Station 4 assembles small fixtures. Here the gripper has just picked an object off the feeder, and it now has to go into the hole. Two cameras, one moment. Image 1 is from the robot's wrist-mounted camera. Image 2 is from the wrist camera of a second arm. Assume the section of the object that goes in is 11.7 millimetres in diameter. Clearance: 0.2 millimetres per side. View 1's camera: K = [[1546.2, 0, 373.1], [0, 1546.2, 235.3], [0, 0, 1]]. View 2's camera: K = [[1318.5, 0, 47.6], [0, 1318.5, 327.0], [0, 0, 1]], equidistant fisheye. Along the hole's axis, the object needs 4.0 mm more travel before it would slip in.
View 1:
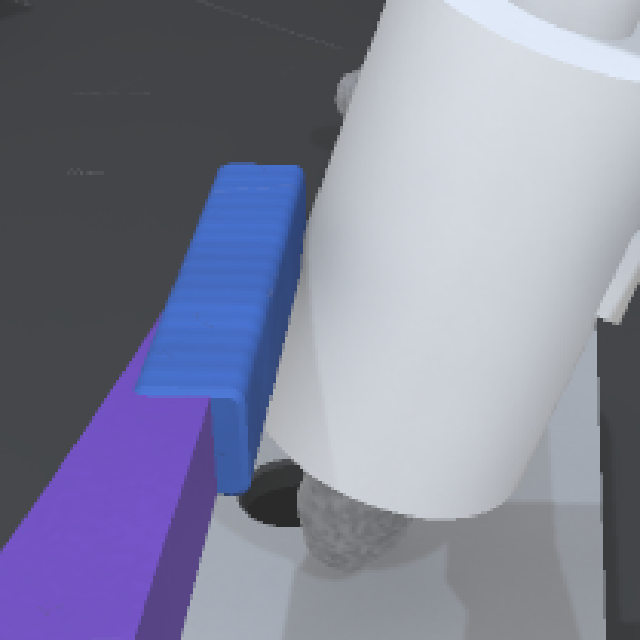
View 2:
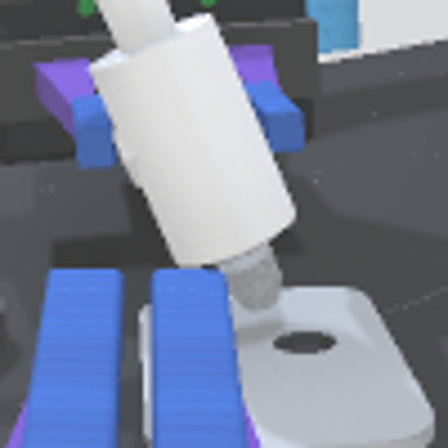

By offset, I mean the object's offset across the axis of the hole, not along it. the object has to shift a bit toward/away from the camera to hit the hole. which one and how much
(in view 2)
toward, 13.6 mm
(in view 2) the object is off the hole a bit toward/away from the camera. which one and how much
away, 13.6 mm
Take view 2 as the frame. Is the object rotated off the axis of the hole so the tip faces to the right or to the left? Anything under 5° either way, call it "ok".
Right
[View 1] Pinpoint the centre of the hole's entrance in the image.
(295, 491)
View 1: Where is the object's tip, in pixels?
(338, 545)
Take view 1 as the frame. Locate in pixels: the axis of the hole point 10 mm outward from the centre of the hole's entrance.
(292, 415)
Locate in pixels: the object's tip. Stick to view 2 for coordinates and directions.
(264, 303)
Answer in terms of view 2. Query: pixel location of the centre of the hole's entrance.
(305, 342)
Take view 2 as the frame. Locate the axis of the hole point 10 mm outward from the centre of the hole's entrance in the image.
(303, 296)
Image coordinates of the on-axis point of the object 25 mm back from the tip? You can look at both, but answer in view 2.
(219, 200)
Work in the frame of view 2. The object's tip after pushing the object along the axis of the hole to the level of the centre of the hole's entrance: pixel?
(264, 321)
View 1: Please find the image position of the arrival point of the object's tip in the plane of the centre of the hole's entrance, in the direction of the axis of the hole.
(339, 576)
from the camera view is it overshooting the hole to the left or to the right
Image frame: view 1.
to the right
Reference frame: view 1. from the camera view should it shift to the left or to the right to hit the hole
to the left
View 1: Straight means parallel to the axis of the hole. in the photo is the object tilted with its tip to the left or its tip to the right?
left
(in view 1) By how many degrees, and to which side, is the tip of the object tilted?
19° to the left
